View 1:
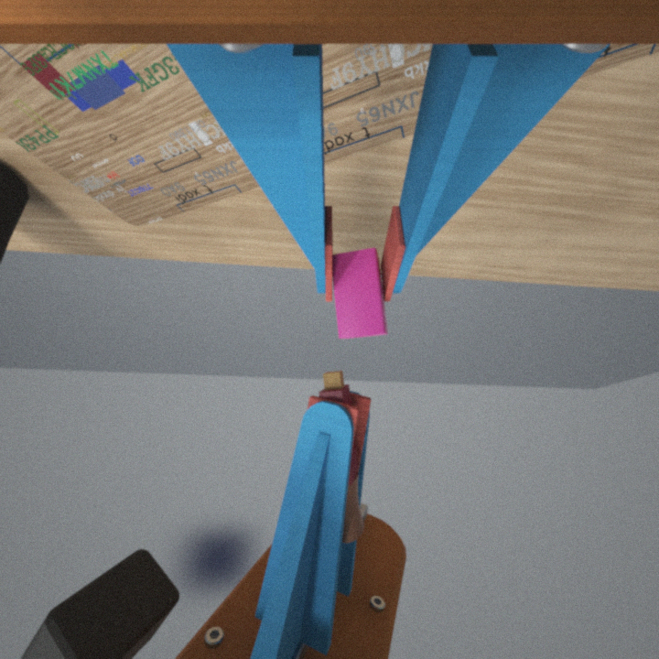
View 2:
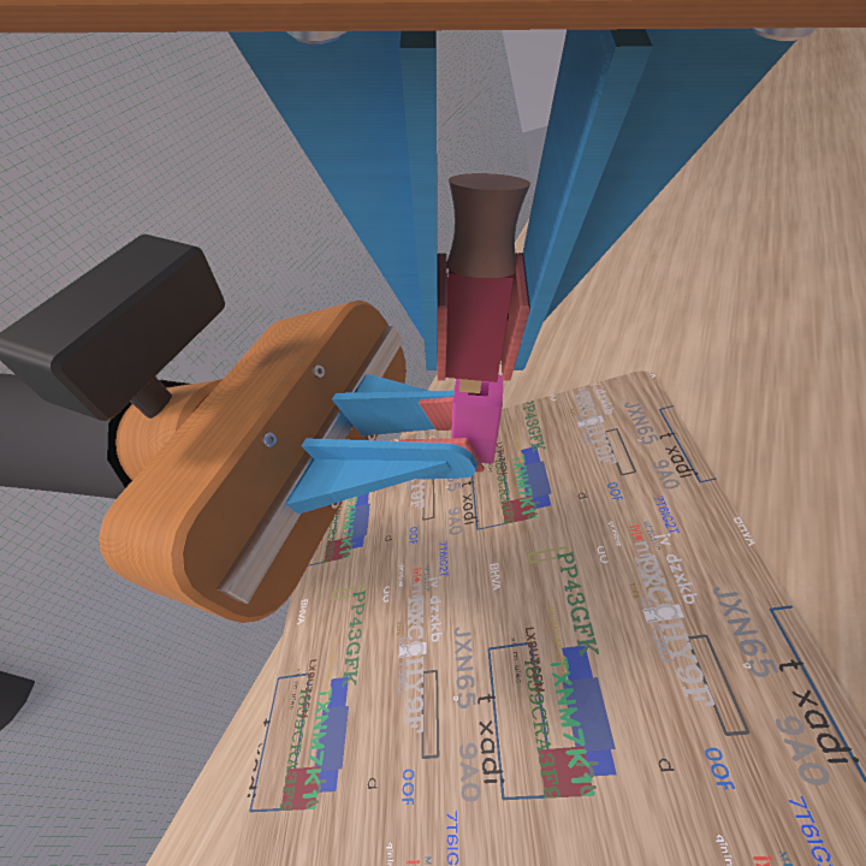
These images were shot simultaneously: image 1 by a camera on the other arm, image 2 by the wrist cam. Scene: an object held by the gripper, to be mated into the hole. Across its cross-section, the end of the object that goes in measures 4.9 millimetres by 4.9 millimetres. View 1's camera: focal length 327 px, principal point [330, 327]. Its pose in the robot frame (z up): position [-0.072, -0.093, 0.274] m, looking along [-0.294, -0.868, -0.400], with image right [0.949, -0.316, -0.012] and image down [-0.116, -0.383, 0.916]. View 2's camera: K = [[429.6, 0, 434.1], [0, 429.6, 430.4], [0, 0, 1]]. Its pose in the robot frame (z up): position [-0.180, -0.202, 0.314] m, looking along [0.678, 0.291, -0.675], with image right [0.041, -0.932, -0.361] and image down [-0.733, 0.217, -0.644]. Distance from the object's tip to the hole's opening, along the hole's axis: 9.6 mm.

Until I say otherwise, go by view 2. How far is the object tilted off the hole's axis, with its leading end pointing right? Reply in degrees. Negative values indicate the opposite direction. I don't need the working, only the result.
-1
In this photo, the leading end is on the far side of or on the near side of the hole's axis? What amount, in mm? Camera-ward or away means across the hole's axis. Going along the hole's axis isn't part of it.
near side, 10.2 mm
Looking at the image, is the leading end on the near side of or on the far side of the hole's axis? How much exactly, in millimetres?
near side, 10.2 mm
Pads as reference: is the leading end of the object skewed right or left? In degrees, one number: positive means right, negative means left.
-1
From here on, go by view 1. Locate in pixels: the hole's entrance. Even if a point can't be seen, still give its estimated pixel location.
[364, 336]
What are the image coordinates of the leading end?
[332, 372]
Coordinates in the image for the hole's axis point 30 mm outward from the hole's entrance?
[375, 438]
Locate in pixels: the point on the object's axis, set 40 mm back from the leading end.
[347, 510]
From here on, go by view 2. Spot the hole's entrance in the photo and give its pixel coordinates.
[478, 388]
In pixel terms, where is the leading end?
[470, 386]
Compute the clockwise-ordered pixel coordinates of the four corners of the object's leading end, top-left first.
[461, 378], [480, 380], [479, 393], [459, 391]
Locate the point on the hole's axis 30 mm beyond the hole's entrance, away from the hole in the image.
[488, 287]
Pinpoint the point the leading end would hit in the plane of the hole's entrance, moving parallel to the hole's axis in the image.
[468, 414]
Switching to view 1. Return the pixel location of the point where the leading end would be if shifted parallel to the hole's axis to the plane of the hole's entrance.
[329, 339]
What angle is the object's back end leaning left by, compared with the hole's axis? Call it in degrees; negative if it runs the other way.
0
